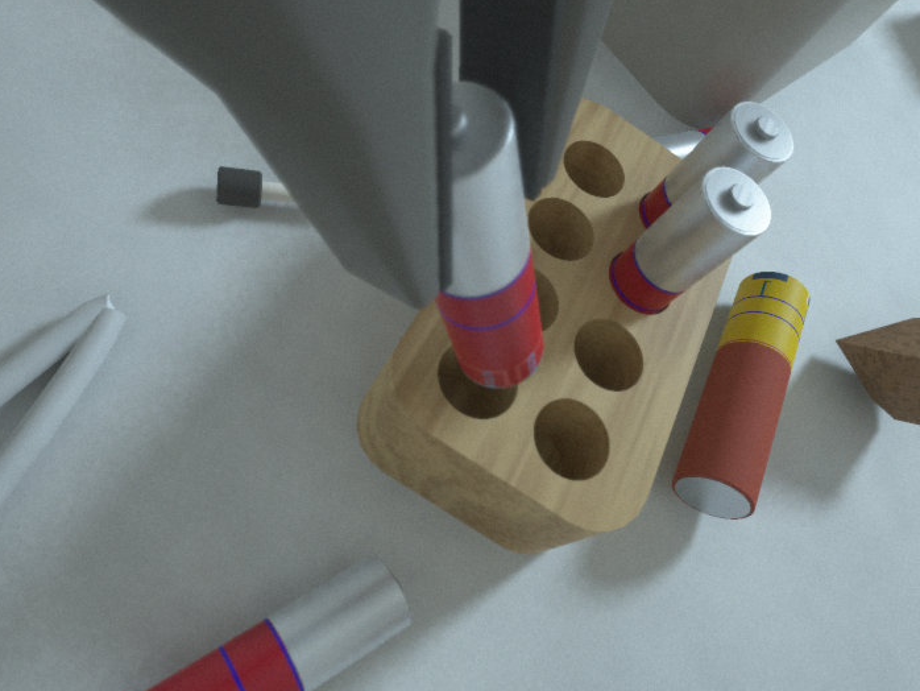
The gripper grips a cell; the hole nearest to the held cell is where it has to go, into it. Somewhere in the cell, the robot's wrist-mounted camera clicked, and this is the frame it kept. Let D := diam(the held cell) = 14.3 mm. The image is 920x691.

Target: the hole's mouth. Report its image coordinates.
(478, 378)
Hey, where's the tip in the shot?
(500, 349)
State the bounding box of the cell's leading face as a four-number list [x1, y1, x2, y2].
[458, 312, 543, 389]
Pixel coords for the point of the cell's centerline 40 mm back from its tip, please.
(459, 192)
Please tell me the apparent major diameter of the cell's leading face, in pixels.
87 px
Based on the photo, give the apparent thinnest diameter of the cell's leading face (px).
76 px
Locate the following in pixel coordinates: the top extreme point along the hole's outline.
(478, 339)
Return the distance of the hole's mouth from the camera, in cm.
12.4 cm
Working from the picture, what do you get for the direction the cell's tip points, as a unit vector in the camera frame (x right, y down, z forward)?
[0.17, 0.46, 0.87]
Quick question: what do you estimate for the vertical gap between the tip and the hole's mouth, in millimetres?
11.8 mm
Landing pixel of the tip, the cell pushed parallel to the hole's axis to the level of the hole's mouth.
(475, 375)
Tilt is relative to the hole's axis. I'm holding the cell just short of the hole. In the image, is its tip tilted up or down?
Down
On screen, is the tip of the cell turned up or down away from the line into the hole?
down
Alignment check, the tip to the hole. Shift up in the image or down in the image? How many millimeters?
Down, 0.5 mm
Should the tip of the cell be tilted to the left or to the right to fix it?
The tip should be tilted to the left.
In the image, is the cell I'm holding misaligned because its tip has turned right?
Yes
